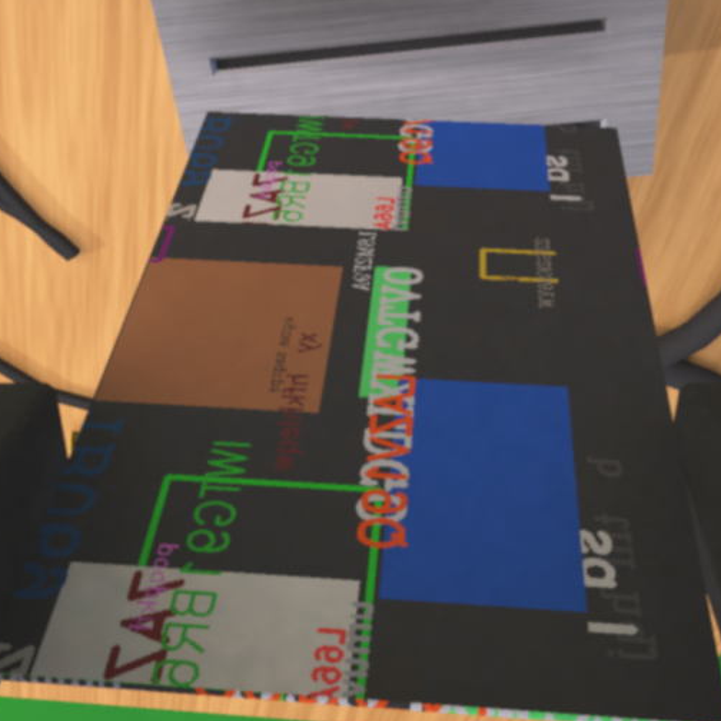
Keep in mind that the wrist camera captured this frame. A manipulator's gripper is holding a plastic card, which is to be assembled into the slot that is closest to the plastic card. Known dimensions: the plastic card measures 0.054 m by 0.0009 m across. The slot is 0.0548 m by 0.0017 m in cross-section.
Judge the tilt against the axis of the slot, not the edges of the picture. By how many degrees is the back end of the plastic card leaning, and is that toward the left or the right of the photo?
6°, toward the left.
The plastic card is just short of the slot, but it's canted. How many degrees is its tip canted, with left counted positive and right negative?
-6°
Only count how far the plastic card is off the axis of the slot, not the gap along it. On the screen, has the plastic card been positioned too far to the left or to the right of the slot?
It has been positioned too far to the left.
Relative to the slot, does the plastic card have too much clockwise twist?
Yes.
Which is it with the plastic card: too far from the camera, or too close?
Too far from the camera, 3.9 mm.
